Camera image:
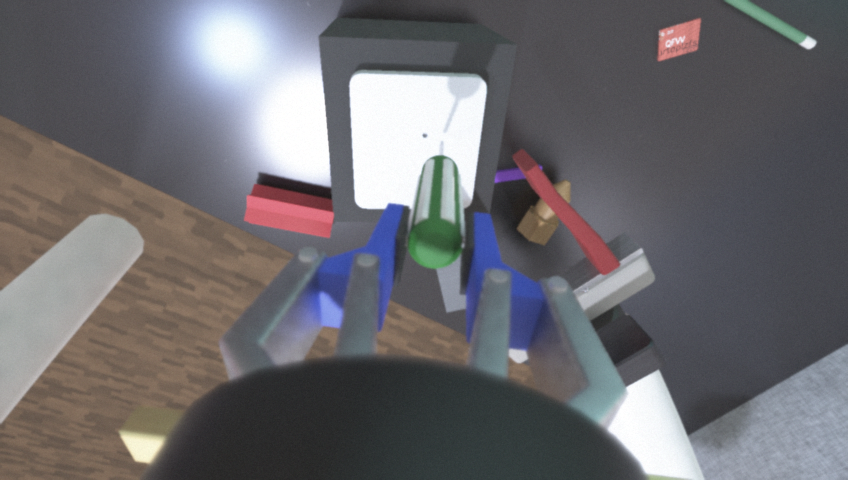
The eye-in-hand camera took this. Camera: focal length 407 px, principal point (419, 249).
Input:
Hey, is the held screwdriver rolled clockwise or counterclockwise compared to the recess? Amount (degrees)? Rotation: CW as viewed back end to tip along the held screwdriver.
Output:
Unclear from this view: somewhere between 20° clockwise and 28° counterclockwise. A closer look or another angle would help.

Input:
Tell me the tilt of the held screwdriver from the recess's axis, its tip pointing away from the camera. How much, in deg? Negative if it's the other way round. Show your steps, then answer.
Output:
Tip at (442, 142)
50 mm back along its center line: (440, 168)
If it were straight, that would be at (453, 177)
The difference has a component of 11.5 px toward the camera
At about 1.82 px/mm, that's 11.5 / 1.82 = 6.3 mm
Its back end leans asin(6.3 / 50) = 7° that way, so its tip points away from the camera
Final answer: 7

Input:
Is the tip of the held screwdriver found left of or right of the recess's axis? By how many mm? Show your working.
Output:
Tip at (442, 142), recess at (425, 135)
Gap along the axis ≈ 9.4 mm
Pushed straight in, it lands at (440, 137)
Its miss has a component of 14.0 px right
Scale that way ≈ 1.61 px/mm
Offset = 14.0 / 1.61 = 8.7 mm
Final answer: 8.7 mm right

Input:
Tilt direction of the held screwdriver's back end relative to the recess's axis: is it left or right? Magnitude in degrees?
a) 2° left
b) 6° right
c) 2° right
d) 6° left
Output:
d

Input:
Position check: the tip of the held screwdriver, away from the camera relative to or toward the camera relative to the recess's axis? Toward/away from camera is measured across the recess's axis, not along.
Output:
away

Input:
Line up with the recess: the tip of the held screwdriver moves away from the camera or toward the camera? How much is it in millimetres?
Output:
4.1 mm toward
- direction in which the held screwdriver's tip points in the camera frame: [0.07, -0.49, 0.87]
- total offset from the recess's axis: 9.6 mm
